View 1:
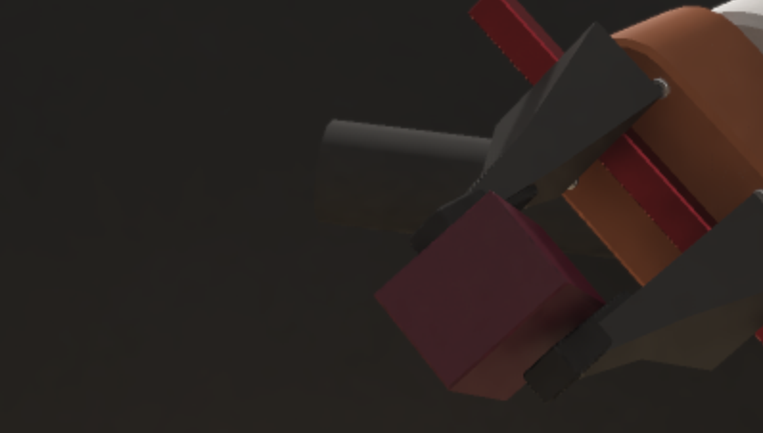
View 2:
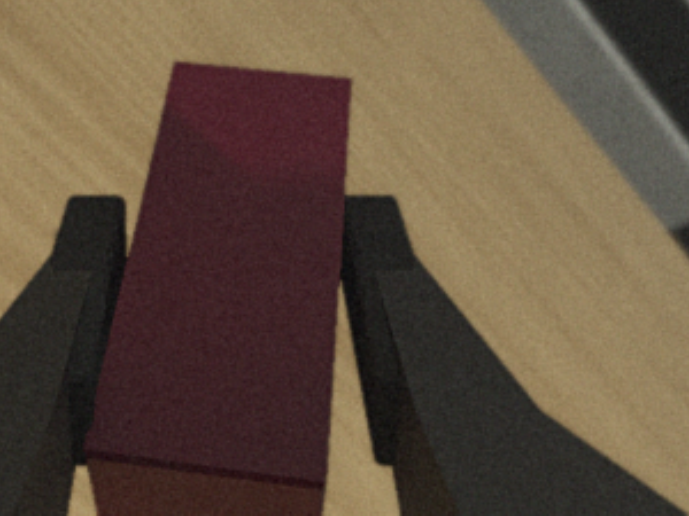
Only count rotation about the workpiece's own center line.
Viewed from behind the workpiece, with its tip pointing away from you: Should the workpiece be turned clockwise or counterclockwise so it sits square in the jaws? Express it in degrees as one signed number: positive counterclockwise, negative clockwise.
0
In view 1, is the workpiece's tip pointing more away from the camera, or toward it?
Toward
